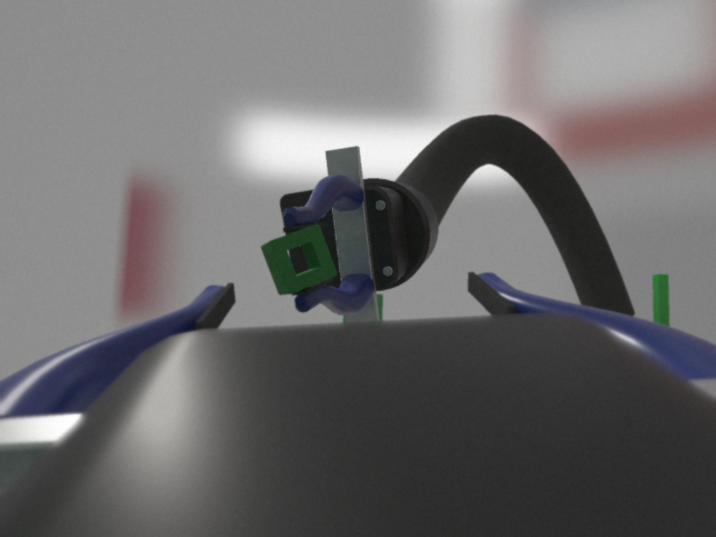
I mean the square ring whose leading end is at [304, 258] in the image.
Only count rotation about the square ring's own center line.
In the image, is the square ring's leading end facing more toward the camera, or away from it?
Toward
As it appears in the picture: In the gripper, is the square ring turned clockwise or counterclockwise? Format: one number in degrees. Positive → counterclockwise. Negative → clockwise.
+11
